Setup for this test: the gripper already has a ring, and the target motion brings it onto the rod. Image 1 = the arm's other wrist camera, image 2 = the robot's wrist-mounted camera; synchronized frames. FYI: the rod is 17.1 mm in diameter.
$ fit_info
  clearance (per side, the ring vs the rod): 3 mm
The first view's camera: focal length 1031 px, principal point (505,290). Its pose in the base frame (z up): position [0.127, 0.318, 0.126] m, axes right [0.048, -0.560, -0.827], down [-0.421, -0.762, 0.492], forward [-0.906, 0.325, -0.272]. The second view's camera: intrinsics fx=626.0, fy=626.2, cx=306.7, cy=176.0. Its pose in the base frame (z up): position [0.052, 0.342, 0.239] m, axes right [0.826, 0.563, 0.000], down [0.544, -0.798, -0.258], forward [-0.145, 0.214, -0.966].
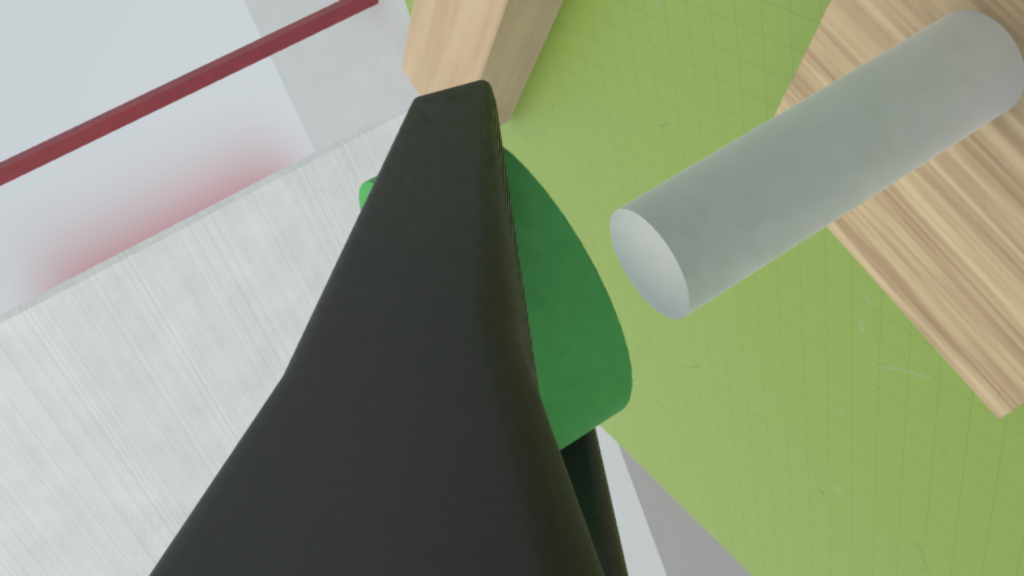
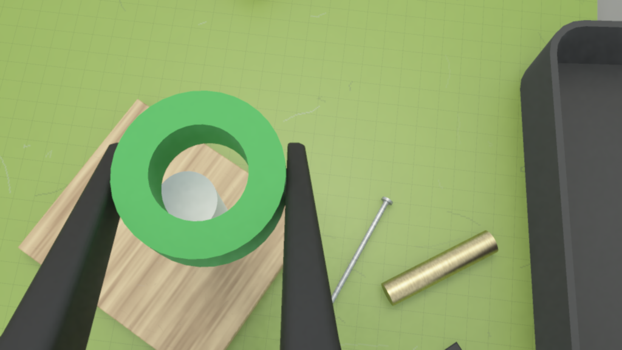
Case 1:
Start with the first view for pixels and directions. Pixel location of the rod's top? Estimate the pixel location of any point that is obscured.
(648,264)
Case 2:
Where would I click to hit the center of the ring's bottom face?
(536,273)
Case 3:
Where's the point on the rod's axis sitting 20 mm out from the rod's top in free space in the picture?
(526,339)
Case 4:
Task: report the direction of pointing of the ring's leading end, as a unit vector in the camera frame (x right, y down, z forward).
[0.83, -0.49, 0.26]
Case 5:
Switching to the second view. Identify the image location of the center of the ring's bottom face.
(207,187)
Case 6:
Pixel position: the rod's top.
(186,201)
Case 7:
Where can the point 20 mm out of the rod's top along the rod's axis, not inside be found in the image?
(171,183)
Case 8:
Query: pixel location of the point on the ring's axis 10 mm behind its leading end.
(201,176)
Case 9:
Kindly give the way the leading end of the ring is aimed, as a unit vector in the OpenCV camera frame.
[0.00, 0.27, 0.96]
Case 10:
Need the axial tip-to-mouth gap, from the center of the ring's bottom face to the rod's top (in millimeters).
15.8 mm
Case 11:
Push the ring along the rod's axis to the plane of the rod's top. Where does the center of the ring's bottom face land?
(216,200)
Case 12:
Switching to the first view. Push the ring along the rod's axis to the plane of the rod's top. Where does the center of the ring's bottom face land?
(635,214)
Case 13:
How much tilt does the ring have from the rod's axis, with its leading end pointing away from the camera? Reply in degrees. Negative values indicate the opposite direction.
0
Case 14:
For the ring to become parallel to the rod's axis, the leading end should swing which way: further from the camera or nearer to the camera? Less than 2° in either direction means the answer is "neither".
neither
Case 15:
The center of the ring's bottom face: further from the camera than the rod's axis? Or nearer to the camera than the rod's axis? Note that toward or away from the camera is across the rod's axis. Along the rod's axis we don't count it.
Nearer
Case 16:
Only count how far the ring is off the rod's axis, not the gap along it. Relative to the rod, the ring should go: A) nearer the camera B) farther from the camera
B
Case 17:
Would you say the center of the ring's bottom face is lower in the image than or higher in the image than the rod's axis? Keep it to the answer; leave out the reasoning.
Higher
